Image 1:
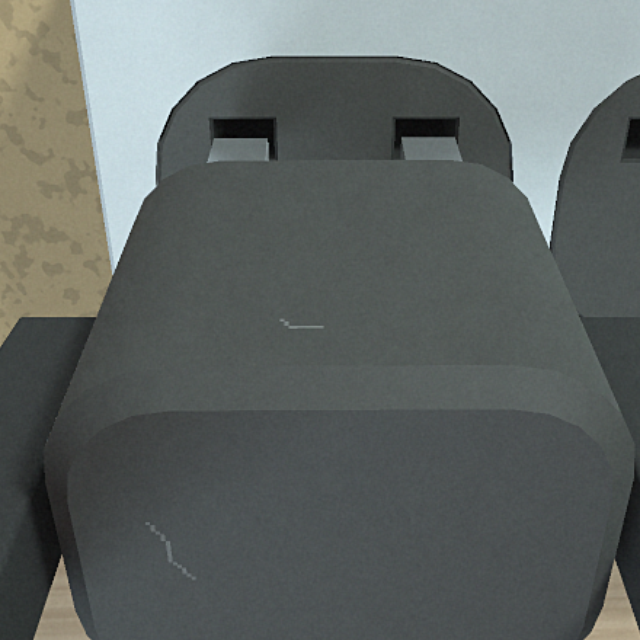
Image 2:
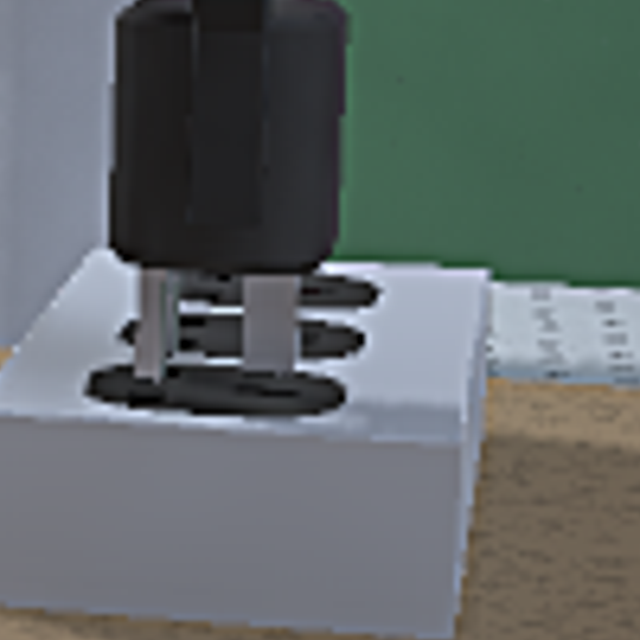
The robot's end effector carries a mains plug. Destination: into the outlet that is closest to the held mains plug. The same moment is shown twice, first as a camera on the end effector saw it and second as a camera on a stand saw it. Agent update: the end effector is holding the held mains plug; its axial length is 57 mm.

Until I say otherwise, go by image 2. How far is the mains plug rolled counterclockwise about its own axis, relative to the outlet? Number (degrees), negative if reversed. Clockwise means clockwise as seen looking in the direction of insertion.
0
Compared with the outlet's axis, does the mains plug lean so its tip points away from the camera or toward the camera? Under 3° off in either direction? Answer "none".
none
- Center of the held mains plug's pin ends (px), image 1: (334, 224)
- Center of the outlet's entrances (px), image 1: (334, 212)
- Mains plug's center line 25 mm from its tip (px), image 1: (336, 332)
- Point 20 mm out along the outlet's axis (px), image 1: (334, 290)
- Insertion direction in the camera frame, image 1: [0.00, -0.56, 0.83]
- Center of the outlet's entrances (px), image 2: (215, 389)
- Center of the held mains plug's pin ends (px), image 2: (218, 370)
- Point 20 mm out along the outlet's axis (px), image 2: (221, 261)
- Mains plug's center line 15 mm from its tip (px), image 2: (222, 274)
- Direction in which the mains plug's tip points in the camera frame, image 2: [-0.02, 0.99, 0.13]
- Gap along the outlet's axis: 3 mm
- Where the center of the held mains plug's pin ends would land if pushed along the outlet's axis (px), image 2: (218, 389)
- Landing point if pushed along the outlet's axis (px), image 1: (334, 214)
